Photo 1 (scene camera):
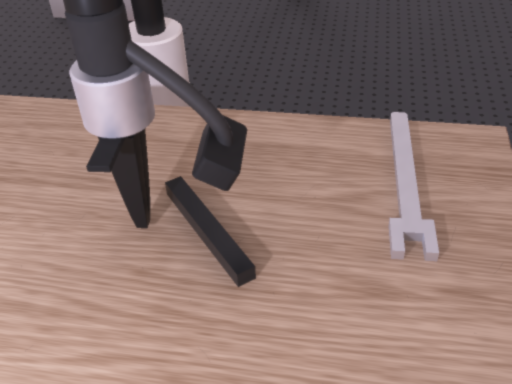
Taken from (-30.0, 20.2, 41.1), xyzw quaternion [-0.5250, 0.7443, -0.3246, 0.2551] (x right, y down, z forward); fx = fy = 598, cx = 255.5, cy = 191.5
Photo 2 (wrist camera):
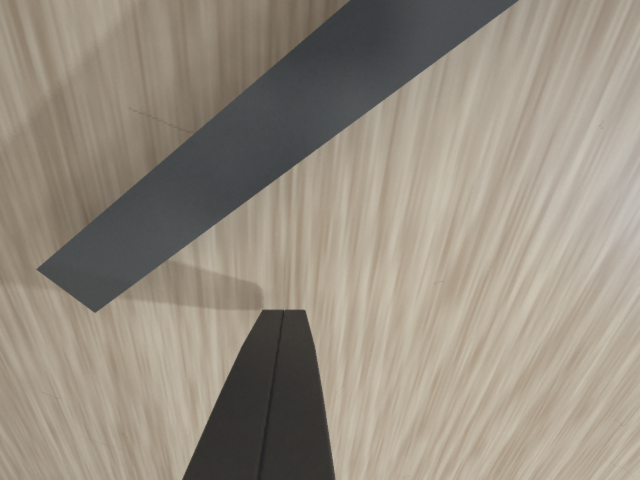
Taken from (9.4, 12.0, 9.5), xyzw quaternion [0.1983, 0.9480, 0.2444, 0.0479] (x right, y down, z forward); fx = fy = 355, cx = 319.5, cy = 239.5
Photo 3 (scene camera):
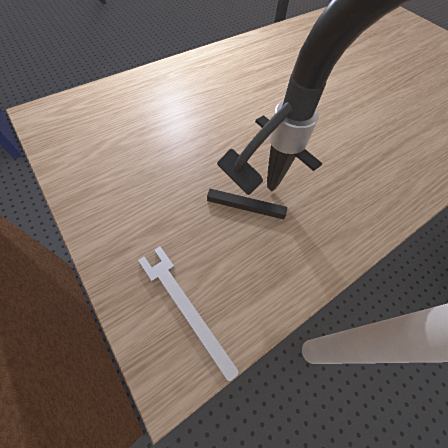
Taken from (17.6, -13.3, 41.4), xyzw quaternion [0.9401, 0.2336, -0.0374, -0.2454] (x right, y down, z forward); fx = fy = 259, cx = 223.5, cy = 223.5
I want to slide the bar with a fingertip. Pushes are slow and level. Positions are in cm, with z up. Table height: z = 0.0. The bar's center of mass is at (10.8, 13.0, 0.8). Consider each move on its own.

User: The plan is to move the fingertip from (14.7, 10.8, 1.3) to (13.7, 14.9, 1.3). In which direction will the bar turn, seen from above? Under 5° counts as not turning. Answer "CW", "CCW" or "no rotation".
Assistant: CCW

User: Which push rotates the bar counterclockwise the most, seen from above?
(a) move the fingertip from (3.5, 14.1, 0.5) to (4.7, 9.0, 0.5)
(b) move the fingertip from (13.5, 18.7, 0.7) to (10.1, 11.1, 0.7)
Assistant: (a)

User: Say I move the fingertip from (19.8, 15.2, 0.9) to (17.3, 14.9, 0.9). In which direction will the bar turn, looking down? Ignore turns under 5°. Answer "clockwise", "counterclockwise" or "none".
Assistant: none

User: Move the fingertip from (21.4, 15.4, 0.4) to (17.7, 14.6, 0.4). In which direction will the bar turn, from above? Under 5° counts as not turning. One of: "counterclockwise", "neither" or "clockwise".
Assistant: neither

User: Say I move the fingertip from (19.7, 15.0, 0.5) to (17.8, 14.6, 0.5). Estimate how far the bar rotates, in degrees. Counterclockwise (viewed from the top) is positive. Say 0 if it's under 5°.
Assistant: 0

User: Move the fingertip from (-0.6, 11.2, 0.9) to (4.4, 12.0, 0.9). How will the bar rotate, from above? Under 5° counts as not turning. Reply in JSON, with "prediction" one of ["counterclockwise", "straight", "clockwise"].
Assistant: {"prediction": "straight"}
